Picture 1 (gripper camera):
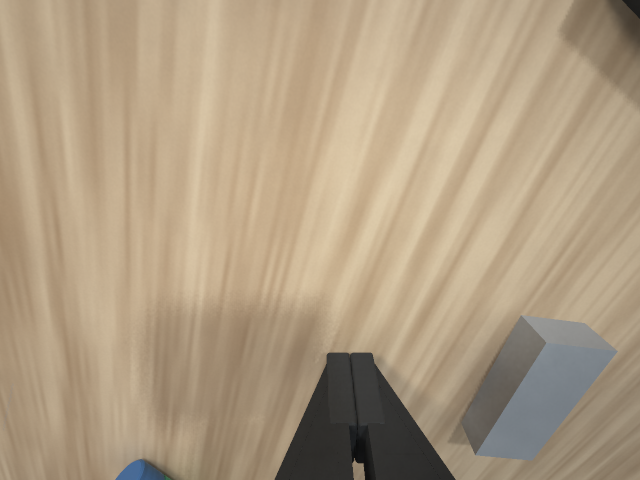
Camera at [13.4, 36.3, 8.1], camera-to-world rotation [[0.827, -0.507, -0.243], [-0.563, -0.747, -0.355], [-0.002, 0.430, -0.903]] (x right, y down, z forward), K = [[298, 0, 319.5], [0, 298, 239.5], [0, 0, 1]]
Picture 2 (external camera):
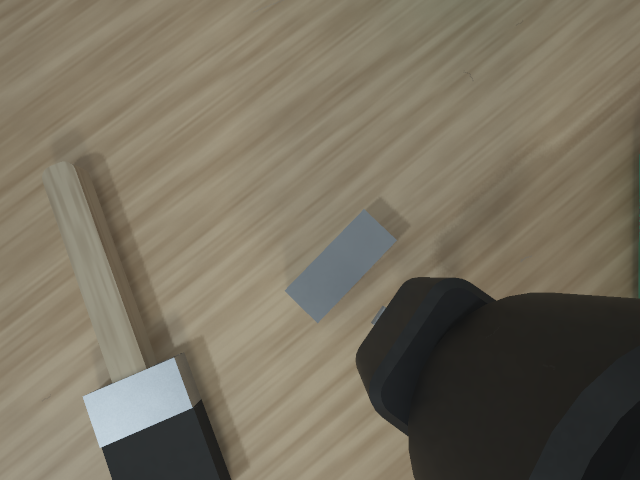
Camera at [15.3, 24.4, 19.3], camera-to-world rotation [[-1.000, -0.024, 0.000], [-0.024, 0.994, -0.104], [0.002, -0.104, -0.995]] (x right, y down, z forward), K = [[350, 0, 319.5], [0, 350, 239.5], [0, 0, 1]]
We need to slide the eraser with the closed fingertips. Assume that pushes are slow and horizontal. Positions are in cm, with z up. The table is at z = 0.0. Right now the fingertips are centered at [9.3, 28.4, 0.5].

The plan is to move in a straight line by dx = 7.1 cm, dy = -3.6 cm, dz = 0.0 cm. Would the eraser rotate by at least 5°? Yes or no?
Yes

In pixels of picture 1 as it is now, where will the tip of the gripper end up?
[580, 349]

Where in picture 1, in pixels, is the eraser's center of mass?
[526, 392]

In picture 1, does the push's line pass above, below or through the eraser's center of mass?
Above it
